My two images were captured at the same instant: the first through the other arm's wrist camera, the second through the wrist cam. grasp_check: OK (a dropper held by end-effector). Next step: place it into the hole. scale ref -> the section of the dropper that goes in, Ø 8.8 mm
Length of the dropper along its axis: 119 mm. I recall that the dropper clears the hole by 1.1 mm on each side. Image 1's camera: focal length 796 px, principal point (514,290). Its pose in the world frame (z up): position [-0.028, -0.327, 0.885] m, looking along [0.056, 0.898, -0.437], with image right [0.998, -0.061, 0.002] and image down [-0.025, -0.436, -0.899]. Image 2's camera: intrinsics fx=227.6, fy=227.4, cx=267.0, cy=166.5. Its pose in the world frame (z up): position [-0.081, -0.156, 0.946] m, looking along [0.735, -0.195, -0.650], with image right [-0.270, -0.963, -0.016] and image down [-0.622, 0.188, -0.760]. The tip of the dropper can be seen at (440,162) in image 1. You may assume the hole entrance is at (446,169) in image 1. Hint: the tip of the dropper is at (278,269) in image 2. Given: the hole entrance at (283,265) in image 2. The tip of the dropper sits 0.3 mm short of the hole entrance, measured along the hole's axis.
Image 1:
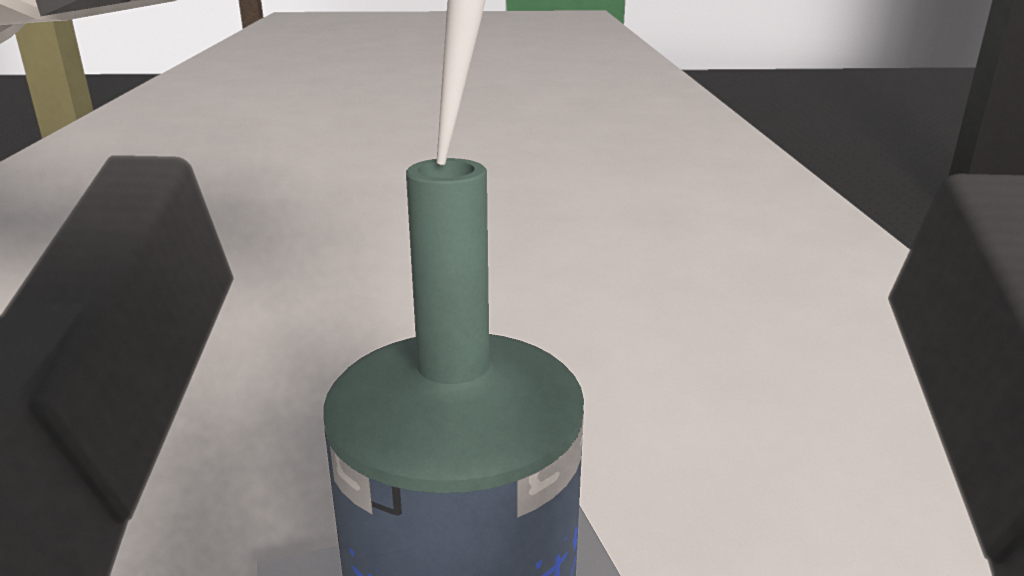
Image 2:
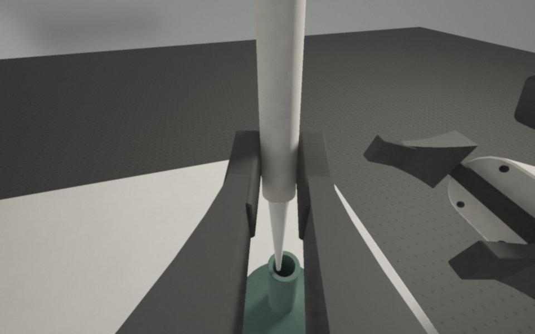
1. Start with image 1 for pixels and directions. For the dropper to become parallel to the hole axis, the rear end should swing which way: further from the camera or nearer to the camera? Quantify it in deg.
further, 3 degrees
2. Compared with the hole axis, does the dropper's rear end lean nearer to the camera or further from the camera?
nearer
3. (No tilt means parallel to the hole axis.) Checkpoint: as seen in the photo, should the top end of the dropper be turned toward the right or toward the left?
left
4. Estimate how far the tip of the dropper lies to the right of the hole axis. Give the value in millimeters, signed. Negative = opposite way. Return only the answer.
-1.0
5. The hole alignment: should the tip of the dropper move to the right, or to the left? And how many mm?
right, 1.0 mm
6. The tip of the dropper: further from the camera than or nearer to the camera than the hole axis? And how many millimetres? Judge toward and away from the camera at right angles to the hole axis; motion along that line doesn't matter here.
further, 3.2 mm
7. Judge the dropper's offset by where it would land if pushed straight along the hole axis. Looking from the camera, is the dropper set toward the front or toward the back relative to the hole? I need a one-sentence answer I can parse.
It is set toward the back.
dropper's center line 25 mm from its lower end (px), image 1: (460,35)
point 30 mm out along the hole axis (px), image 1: (440,7)
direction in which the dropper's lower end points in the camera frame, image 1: [-0.19, 0.87, 0.46]
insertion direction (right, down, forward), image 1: [0.00, 0.90, 0.44]
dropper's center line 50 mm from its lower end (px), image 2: (278,180)
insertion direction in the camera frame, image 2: [0.02, 0.76, 0.65]
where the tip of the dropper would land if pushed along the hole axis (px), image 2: (278,269)
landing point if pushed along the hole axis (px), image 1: (441,164)
